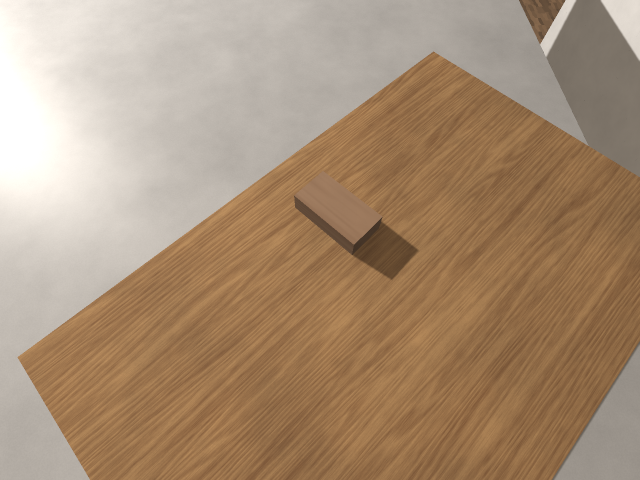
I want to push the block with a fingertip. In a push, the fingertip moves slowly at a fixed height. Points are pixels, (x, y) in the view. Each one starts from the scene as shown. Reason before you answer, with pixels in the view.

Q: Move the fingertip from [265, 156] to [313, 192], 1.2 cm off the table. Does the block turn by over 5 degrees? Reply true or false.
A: Center of mass: [337, 211]
Looking along the push, its line passes 0.1 cm right of the center of mass.
That leaves almost no lever to turn it.
Answer: false

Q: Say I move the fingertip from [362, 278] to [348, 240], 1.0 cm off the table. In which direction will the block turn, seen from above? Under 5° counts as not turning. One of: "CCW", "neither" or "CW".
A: Center of mass: [337, 211]
The line of the push goes through the center of mass.
That leaves almost no lever to turn it.
Answer: neither

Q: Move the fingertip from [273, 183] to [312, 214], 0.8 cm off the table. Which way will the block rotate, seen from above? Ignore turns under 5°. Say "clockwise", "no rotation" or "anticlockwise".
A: Center of mass: [337, 211]
Looking along the push, its line passes 1.4 cm right of the center of mass.
Pushing on the right turns it counterclockwise.
Answer: anticlockwise

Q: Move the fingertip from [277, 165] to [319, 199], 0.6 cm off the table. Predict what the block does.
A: Center of mass: [337, 211]
The line of the push goes through the center of mass.
That leaves almost no lever to turn it.
Answer: It slides along with almost no turn.

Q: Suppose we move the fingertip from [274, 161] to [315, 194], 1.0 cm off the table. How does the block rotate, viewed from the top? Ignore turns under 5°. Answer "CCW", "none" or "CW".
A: Center of mass: [337, 211]
Looking along the push, its line passes 0.1 cm right of the center of mass.
That leaves almost no lever to turn it.
Answer: none
